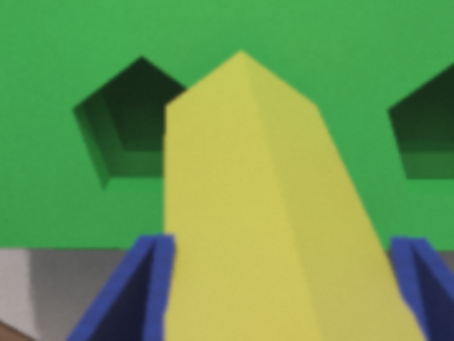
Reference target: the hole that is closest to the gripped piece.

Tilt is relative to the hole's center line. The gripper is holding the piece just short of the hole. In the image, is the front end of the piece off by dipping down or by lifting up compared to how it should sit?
up

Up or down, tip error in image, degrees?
Up 2°

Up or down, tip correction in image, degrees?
Down 2°

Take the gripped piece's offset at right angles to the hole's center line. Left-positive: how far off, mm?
-14.4 mm

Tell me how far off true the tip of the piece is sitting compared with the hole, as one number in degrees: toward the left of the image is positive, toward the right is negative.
5°

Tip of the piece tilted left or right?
Left

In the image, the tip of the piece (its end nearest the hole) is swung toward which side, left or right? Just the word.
left

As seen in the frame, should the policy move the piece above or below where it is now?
Below

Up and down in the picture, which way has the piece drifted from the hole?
Up
